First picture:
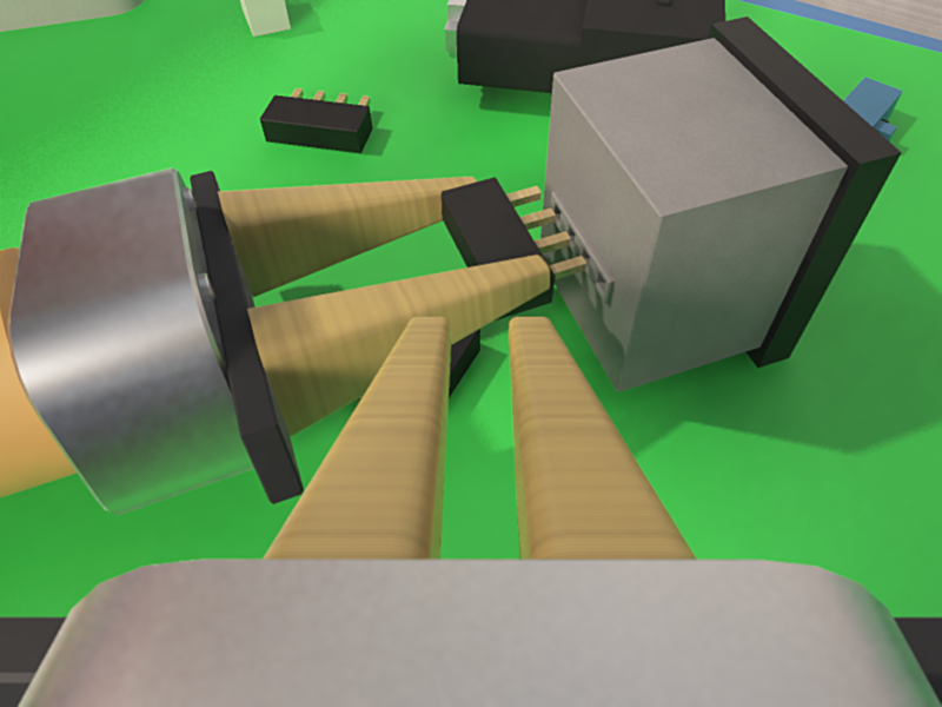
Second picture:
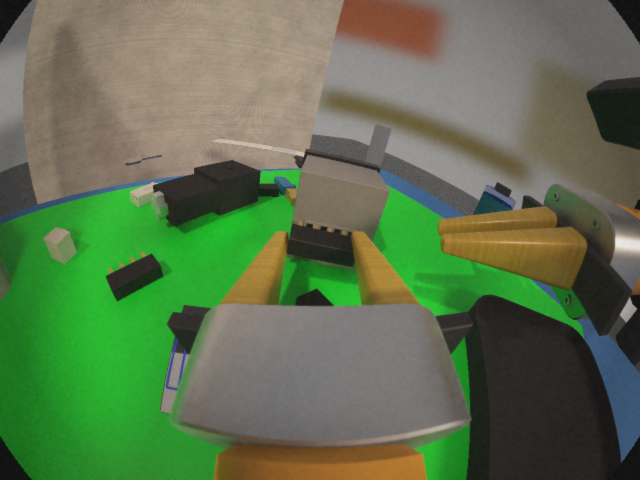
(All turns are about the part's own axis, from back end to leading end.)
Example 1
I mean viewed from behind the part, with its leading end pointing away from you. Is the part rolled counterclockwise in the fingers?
no

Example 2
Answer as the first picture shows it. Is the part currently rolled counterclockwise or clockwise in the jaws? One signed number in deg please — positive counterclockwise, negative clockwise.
-14

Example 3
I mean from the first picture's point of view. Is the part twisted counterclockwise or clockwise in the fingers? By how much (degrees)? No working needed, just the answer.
clockwise, 14°

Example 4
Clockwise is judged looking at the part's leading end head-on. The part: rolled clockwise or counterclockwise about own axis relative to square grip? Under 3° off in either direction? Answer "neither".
counterclockwise
